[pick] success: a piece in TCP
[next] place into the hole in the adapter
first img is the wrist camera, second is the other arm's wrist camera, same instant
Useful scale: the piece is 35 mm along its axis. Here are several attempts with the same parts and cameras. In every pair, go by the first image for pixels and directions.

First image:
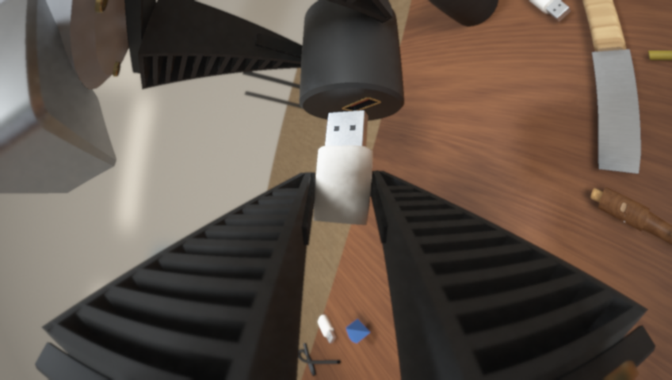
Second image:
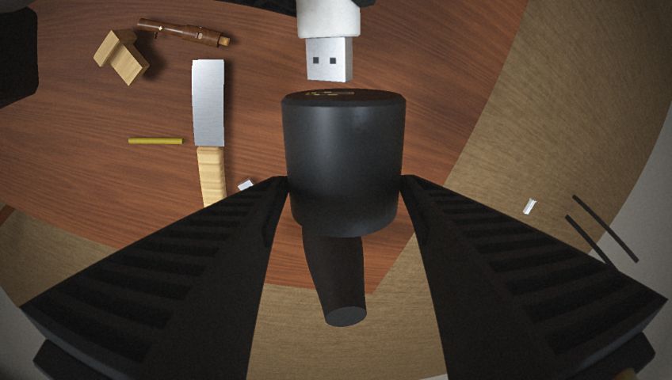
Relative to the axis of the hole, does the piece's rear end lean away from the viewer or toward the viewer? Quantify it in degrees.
4 degrees toward
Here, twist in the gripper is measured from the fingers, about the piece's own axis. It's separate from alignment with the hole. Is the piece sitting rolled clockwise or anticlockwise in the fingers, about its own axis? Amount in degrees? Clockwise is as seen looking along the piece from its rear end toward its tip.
22 degrees anticlockwise
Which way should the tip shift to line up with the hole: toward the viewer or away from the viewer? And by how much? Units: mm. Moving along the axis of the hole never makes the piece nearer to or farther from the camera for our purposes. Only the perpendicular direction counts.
3.3 mm away
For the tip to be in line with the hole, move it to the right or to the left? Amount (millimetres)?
4.1 mm right
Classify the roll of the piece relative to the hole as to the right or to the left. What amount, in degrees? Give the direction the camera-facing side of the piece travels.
31 degrees right
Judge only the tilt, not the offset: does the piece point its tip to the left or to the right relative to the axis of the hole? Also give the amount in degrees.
4 degrees right

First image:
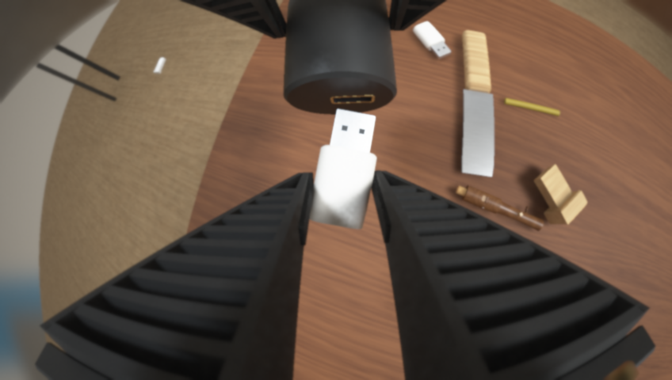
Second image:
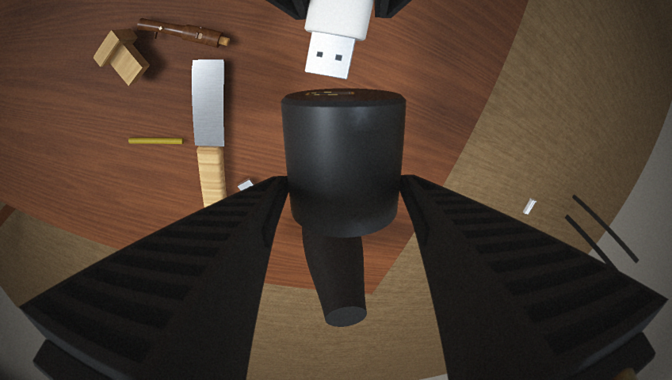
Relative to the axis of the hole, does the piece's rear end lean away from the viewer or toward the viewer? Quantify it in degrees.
0 degrees
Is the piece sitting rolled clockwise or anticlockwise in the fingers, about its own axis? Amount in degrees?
1 degree clockwise
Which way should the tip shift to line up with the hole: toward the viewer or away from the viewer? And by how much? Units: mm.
1.4 mm away
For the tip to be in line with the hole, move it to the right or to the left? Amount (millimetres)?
0.8 mm left
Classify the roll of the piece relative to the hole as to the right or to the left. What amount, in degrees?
6 degrees right
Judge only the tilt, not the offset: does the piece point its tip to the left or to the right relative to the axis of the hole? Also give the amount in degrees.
12 degrees right

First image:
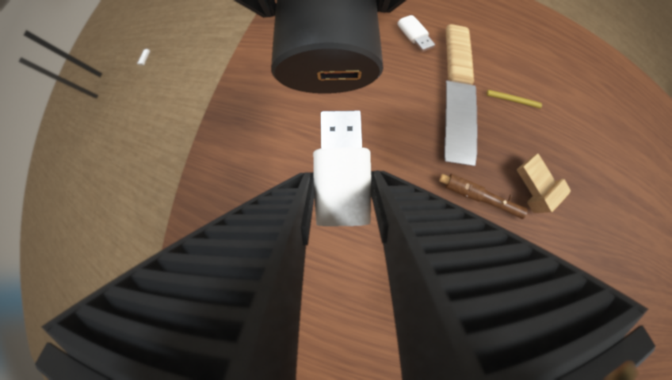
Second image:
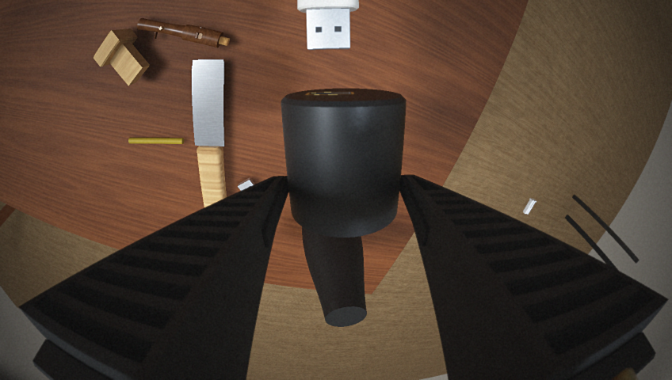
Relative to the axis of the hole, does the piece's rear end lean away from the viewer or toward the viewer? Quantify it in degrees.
0 degrees
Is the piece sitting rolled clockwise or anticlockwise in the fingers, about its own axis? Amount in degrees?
0 degrees
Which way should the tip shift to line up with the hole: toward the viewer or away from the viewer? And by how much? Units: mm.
0.0 mm
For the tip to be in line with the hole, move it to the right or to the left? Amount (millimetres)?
0.0 mm
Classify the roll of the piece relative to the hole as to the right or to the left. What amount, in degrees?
0 degrees
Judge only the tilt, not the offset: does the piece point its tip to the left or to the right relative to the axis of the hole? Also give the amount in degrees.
0 degrees

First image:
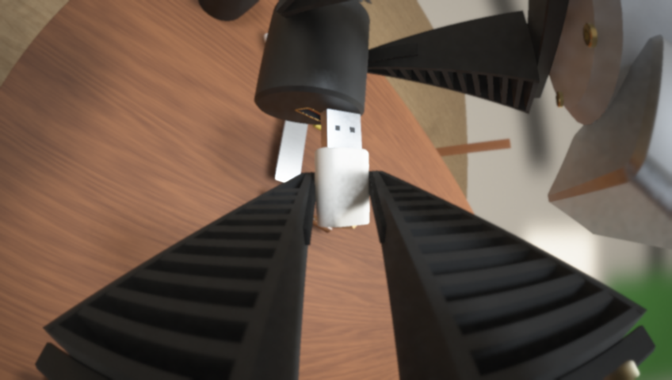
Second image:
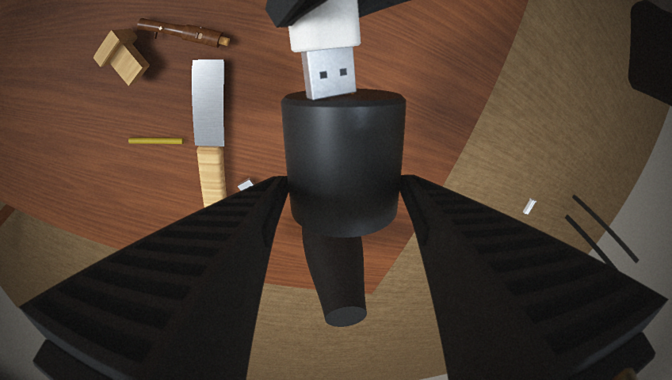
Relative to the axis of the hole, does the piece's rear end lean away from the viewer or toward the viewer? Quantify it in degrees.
0 degrees
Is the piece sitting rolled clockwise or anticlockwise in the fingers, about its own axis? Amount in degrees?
31 degrees clockwise
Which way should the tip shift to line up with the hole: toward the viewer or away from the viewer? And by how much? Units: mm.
7.3 mm away
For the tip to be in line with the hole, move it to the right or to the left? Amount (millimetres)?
8.5 mm left
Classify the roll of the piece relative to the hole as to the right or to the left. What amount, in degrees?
27 degrees left
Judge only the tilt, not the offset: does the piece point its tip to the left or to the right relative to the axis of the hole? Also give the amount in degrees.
7 degrees left

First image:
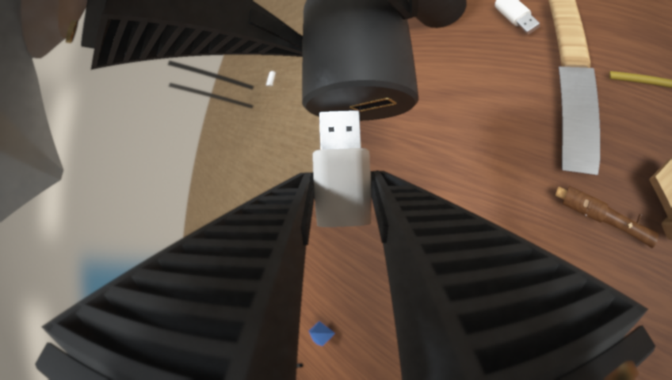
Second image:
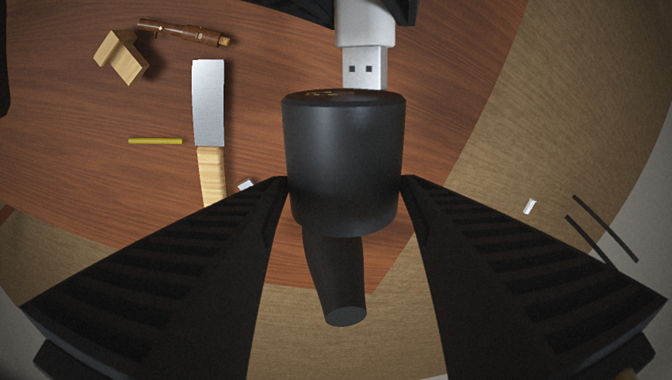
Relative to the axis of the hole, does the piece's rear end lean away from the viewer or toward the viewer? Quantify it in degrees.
1 degree away
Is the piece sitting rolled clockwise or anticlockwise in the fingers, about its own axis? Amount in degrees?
0 degrees
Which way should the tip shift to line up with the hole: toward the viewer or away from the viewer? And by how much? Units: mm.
1.7 mm toward
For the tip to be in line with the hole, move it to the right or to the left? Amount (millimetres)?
10.4 mm right
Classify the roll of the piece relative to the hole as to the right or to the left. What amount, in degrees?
36 degrees right
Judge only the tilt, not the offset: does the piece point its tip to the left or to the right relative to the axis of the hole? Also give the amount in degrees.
1 degree left

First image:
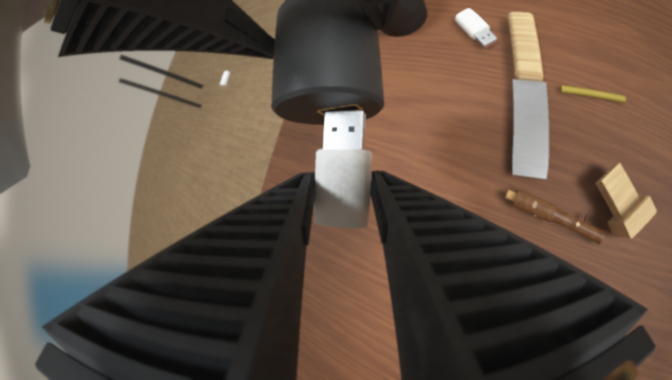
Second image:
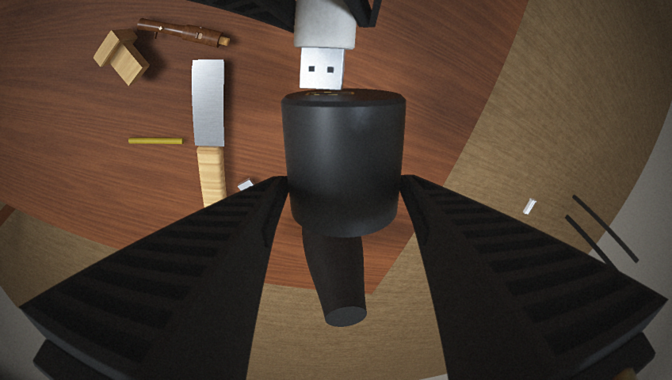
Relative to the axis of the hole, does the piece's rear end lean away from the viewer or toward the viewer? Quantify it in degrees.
3 degrees away
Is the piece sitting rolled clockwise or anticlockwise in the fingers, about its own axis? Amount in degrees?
17 degrees anticlockwise
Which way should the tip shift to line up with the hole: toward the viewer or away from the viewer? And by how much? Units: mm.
2.0 mm away
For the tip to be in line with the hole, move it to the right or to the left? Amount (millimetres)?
1.8 mm left
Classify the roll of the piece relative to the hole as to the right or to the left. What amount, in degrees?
7 degrees right
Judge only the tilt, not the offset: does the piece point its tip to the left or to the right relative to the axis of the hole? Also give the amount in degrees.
4 degrees right
